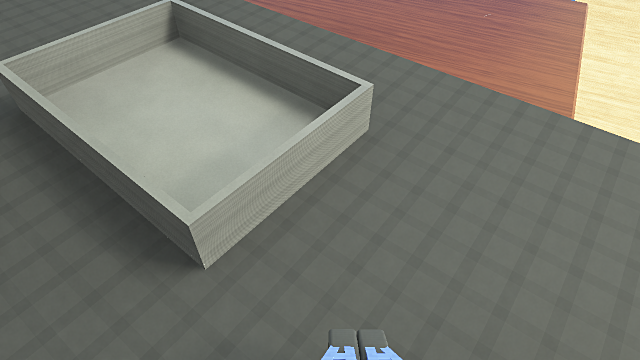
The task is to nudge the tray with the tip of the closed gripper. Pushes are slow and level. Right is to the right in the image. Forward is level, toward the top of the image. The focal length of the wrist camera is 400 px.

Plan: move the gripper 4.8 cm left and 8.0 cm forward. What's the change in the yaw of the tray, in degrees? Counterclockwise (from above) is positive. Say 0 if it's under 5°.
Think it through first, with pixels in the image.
The push goes from (355, 346) to (228, 152).
In the image, it goes mostly up.
The center of mass is at (186, 106). Projected to the push's height, it's at (181, 87).
The push's line passes through the center of mass.
Pushing up, through the center of mass, slides it with almost no turn.
Answer: 0

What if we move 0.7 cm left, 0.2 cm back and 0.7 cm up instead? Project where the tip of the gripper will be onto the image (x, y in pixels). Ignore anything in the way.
(332, 342)
